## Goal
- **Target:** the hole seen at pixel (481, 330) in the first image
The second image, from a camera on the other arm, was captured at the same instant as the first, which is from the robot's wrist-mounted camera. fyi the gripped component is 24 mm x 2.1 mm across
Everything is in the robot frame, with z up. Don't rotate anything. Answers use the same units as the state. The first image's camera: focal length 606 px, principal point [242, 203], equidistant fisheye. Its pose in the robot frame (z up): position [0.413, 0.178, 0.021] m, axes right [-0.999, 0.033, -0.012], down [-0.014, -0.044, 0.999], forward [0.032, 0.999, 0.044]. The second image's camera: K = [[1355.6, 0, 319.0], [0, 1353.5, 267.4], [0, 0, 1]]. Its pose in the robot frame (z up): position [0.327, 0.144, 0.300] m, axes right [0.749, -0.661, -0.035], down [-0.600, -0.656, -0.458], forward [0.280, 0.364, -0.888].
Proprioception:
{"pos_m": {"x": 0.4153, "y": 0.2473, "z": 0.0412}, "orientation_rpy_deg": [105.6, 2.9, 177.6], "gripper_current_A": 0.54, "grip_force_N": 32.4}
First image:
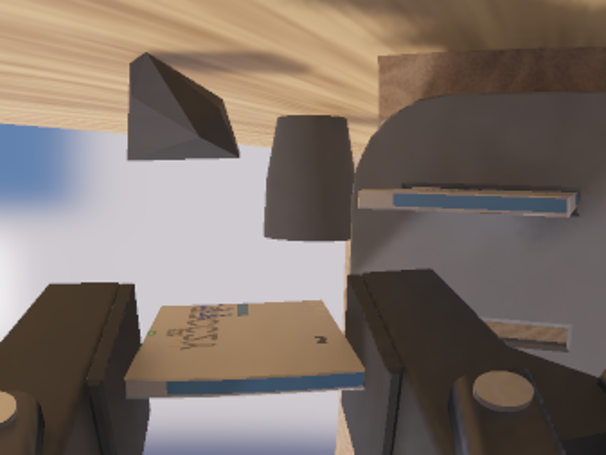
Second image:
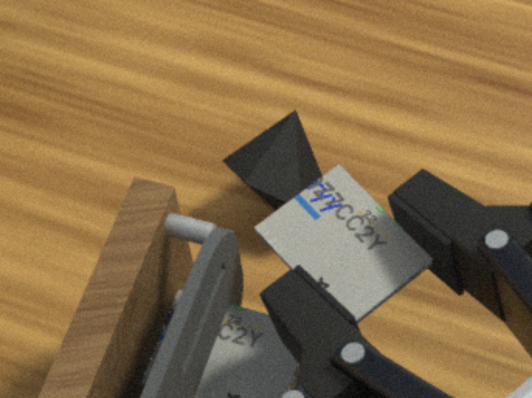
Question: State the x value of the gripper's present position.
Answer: 0.4153 m
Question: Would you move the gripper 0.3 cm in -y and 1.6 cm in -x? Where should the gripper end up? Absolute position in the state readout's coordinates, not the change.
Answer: {"x": 0.3993, "y": 0.2443, "z": 0.0412}
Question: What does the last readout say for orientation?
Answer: [105.6, 2.9, 177.6]
